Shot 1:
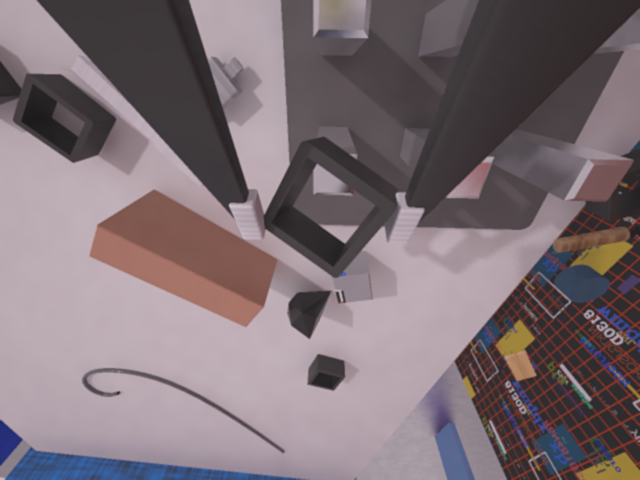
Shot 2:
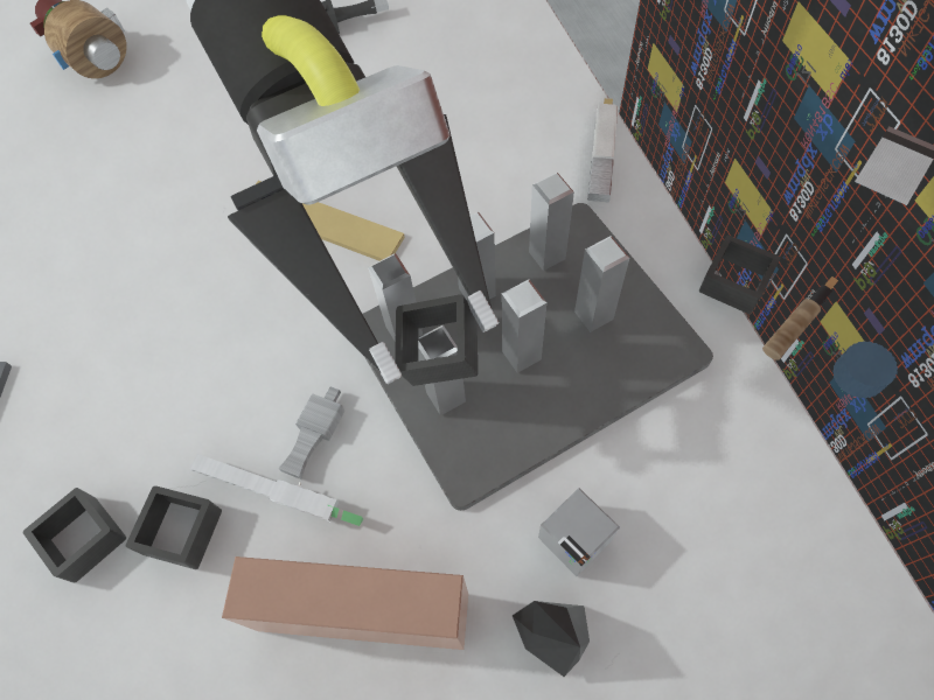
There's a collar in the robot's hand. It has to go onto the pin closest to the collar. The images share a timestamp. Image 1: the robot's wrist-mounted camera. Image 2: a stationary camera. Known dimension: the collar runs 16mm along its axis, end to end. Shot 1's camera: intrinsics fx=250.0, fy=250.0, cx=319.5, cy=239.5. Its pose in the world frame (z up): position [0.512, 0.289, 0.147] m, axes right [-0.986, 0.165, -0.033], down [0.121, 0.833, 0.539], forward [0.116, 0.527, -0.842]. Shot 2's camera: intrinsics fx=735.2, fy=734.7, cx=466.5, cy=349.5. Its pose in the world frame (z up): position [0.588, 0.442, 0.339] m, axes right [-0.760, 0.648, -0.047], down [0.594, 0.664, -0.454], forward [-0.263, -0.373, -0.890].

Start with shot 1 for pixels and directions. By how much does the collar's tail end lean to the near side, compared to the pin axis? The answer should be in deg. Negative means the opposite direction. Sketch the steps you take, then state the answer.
Leading end at x=335, y=199
10 mm back along its center line: x=327, y=209
If it were straight, that would be at x=336, y=213
The difference has a component of 3.9 px to the near side
At about 3.02 px/mm, that's 3.9 / 3.02 = 1.3 mm
Its tail end leans asin(1.3 / 10) = 7° that way, so its leading end points to the far side
So: +7

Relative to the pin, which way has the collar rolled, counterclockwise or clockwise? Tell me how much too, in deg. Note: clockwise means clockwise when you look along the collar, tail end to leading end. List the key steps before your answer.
Across its leading end, its midline runs from x=300, y=174 to x=371, y=225
Matched to the pin, that would run from x=295, y=194 to x=380, y=205
So it's rolled about 30° clockwise
So: clockwise, 30°

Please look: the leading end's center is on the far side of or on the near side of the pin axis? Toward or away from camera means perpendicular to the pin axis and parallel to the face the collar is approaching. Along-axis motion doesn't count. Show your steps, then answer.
Shot 1: leading end at x=335, y=199, pin at x=334, y=176
Shot 2: leading end at x=444, y=348, pin at x=436, y=343
Let g be the gap along the axis, d the offset away from shot 1's camera, and s the offset to the right in shot 1
s ≈ 0.1 mm
In shot 1 it looks 7.5 mm out along the axis: 0.32 g + 0.95 d = 7.5
In shot 2 it looks -2.8 mm out along the axis: 0.47 g - 0.8 d + 0.38 s = -2.8
Solving: g = 4.7 mm, d = 6.3 mm
So: far side

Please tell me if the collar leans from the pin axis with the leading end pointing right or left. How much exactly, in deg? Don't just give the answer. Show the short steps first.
Leading end at x=335, y=199
10 mm back along its center line: x=327, y=209
If it were straight, that would be at x=336, y=213
The difference has a component of 8.6 px left
At about 3.35 px/mm, that's 8.6 / 3.35 = 2.6 mm
Its tail end leans asin(2.6 / 10) = 15° that way, so its leading end points right
So: right, 15°

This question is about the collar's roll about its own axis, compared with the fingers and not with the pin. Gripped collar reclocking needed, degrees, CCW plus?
+30°
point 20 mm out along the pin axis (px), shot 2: x=432, y=320
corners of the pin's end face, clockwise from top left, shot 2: x=418, y=339, x=441, y=327, x=454, y=347, x=431, y=360
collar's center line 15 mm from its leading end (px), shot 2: x=430, y=334
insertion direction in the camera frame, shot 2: [0.05, 0.45, 0.89]
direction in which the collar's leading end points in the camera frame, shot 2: [0.33, 0.39, 0.86]
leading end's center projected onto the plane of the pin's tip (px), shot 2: x=445, y=354
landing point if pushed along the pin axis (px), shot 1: x=335, y=194

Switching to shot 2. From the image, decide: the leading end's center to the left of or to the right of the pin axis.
right
